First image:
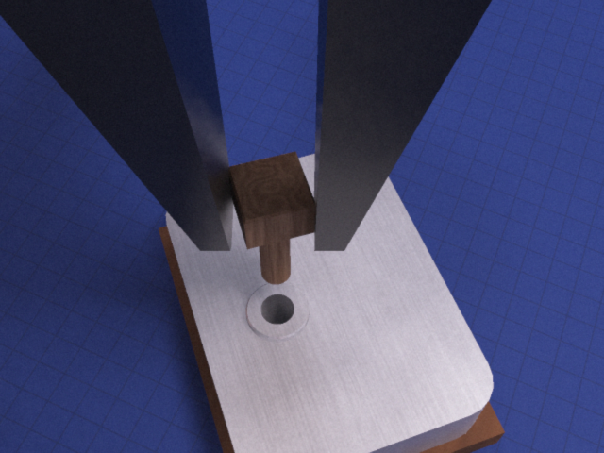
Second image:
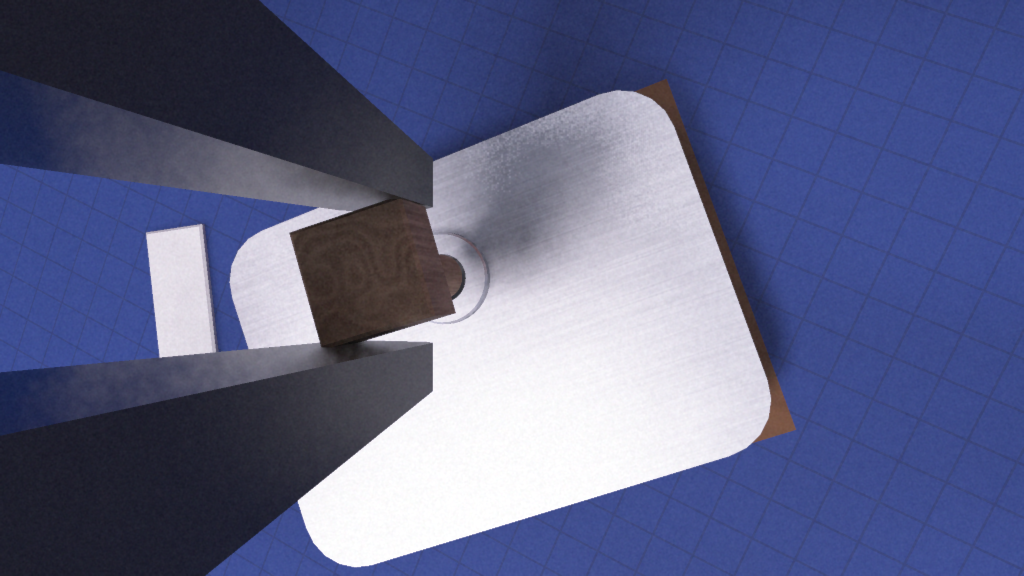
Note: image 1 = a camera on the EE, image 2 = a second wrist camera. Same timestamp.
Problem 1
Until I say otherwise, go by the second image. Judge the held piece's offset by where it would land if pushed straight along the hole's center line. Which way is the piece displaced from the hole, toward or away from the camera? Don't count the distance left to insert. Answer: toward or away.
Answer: toward
